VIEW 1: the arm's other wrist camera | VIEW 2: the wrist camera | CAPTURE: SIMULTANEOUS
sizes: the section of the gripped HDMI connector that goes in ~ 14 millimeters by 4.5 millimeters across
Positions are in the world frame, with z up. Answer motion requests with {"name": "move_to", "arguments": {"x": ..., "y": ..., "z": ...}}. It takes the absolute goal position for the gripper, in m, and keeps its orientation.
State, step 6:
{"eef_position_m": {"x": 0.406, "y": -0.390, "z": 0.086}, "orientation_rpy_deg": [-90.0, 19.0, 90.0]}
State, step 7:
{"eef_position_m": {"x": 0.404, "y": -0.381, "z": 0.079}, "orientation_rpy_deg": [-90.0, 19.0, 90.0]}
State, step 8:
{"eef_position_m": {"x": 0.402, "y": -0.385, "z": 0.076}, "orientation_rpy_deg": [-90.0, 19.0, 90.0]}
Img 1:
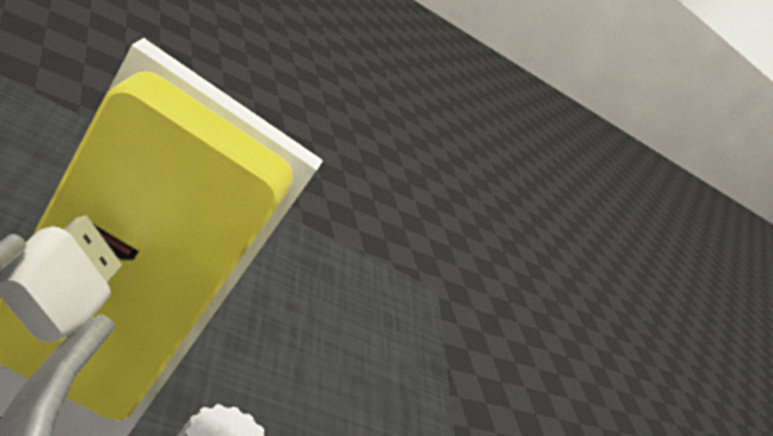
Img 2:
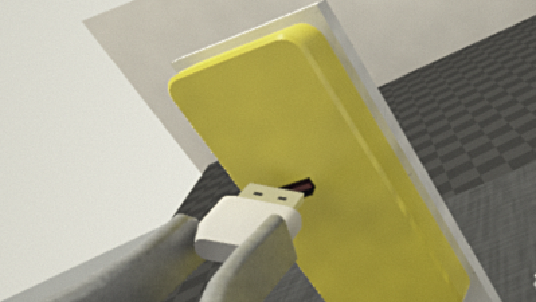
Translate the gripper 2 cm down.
{"name": "move_to", "arguments": {"x": 0.402, "y": -0.385, "z": 0.056}}
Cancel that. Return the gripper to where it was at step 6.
{"name": "move_to", "arguments": {"x": 0.406, "y": -0.390, "z": 0.086}}
